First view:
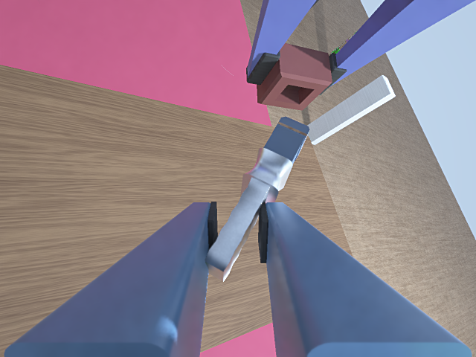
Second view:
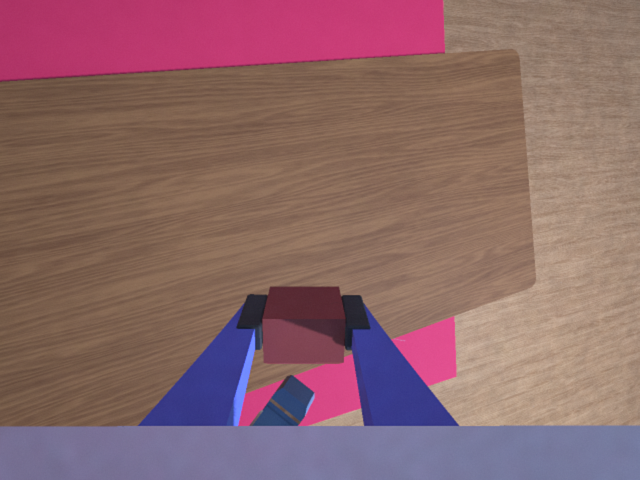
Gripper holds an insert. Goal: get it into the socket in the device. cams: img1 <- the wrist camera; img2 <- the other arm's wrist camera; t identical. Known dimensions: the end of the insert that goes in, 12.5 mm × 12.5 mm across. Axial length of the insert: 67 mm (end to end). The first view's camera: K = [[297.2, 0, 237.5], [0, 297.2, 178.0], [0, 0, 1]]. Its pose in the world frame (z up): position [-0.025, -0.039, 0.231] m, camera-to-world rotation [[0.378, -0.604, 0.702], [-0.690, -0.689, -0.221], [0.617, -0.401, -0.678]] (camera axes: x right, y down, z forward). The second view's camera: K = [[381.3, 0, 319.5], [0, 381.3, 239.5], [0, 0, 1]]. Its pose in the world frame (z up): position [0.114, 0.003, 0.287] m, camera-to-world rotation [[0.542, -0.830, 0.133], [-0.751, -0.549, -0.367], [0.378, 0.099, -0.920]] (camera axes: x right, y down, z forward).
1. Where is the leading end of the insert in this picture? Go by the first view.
(294, 128)
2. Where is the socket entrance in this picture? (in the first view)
(294, 95)
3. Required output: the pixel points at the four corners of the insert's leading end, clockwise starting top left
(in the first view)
(285, 116), (308, 126), (302, 140), (281, 131)
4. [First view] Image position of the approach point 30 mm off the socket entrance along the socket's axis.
(300, 158)
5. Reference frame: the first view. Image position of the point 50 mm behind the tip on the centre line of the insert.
(239, 228)
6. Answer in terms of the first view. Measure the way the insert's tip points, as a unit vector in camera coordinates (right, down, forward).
[0.47, -0.77, 0.42]
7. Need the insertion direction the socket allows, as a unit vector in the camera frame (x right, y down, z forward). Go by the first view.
[-0.03, -0.96, 0.29]
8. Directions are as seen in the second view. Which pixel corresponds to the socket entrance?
(304, 345)
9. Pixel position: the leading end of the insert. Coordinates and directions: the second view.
(299, 390)
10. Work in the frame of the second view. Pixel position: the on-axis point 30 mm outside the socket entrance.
(304, 419)
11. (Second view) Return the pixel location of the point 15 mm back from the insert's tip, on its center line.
(276, 421)
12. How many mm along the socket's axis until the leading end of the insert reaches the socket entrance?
17 mm
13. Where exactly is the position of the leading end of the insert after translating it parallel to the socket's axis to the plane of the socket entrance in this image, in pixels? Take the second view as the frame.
(299, 346)
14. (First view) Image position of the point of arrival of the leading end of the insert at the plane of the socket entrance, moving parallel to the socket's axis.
(291, 93)
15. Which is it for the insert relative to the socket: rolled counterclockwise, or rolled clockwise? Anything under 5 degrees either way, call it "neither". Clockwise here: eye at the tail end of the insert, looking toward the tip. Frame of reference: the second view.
counterclockwise
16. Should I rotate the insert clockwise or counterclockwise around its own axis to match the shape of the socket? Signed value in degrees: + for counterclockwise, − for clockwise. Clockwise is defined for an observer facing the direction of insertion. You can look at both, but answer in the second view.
-18.7
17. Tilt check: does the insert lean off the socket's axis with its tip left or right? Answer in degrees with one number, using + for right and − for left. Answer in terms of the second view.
31.8
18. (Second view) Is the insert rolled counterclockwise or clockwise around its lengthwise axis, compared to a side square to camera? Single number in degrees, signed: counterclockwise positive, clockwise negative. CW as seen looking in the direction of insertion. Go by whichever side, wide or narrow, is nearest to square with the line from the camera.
-2.5
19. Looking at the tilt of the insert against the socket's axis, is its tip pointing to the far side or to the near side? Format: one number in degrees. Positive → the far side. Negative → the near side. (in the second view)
0.6
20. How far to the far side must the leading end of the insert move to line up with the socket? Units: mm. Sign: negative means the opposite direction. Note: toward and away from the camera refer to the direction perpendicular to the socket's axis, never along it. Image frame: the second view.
1
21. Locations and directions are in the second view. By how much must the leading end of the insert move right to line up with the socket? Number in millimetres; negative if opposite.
2
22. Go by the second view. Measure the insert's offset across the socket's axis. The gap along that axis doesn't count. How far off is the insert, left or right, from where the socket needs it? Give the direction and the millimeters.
2 mm left
